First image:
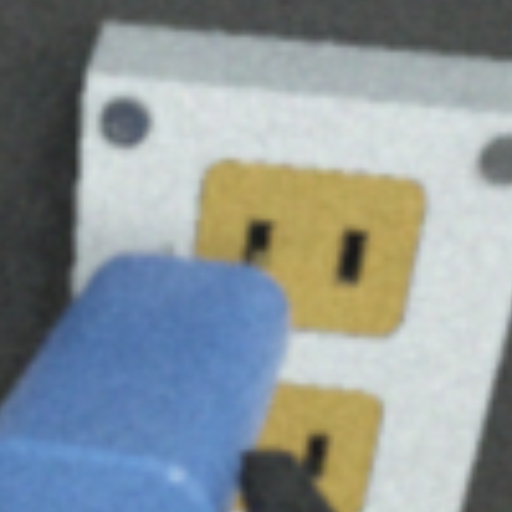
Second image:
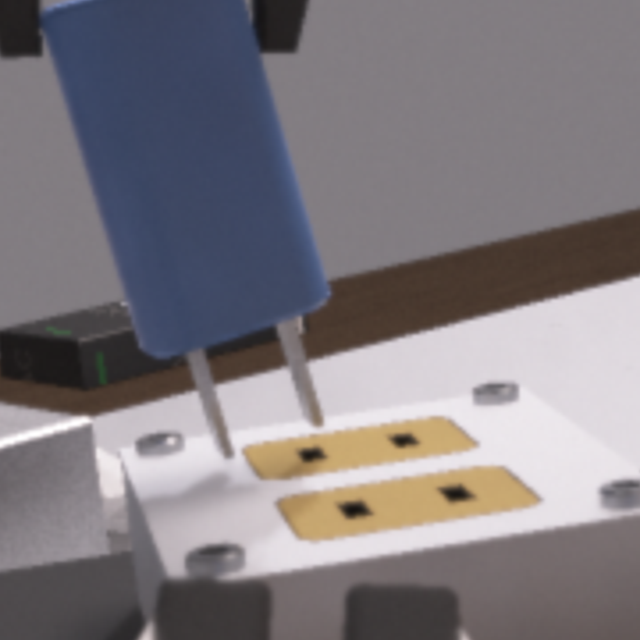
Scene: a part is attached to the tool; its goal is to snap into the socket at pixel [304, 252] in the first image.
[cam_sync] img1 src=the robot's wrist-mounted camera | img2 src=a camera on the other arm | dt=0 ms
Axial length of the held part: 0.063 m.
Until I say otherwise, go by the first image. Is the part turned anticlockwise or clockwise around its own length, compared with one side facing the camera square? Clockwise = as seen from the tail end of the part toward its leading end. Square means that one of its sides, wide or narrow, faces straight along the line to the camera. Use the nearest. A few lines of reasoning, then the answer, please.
Across its leading end, its midline runs from (162, 260) to (266, 272)
Square to the camera, that would run from (167, 242) to (261, 290)
So it's rolled about 22° anticlockwise
Final answer: Anticlockwise
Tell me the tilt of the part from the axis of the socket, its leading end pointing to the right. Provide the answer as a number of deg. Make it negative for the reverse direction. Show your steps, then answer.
Leading end at (214, 266)
50 mm back along its center line: (117, 458)
If it were straight, that would be at (194, 472)
The difference has a component of 77.9 px to the left
At about 9.55 px/mm, that's 77.9 / 9.55 = 8.2 mm
Its tail end leans asin(8.2 / 50) = 9° that way, so its leading end points to the right
Final answer: 9
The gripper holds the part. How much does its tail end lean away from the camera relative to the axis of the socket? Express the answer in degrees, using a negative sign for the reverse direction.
-1
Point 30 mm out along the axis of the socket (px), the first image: (307, 360)
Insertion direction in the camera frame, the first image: [0.11, -0.55, 0.83]
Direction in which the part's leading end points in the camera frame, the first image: [0.27, -0.52, 0.81]
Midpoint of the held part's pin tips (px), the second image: (271, 439)
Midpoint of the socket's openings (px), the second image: (357, 447)
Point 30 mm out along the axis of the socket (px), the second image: (332, 229)
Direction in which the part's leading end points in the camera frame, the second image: [0.27, 0.95, 0.18]
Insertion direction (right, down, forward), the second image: [0.11, 0.98, 0.16]
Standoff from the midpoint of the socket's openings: 3.3 mm
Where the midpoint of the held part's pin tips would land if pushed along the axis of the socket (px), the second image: (273, 463)
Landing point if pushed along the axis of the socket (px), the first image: (215, 256)
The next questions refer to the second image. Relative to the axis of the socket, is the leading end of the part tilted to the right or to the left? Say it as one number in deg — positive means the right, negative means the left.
9
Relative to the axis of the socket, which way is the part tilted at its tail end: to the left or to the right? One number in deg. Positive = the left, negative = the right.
9
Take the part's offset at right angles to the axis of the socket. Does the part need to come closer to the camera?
No.
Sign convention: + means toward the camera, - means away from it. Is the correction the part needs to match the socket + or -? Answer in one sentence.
The correction is -.
